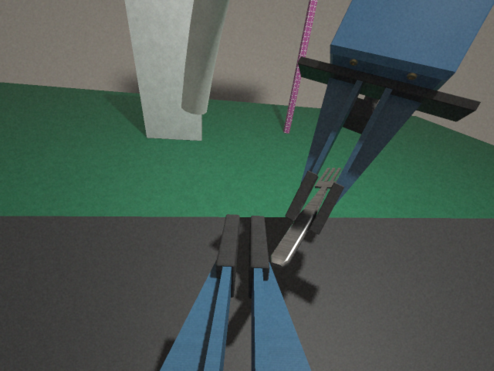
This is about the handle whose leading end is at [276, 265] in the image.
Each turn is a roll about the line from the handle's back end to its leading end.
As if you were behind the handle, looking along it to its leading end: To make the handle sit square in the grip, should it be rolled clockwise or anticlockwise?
anticlockwise

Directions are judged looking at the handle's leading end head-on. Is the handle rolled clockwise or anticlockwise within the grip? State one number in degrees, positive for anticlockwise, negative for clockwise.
29

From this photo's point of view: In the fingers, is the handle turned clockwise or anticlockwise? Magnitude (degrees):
29 deg anticlockwise
